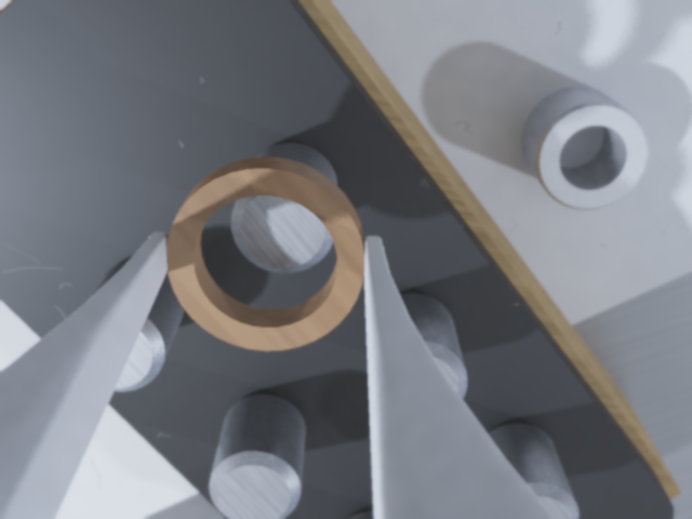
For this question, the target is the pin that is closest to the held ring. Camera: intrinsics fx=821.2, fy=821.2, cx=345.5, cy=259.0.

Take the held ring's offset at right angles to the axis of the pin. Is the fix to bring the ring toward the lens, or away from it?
Toward the lens, 1.5 mm.
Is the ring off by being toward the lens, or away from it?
Away from the lens, 1.5 mm.
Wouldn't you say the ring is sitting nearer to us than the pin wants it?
No
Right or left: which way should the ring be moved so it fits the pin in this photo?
right
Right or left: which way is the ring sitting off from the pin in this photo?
left
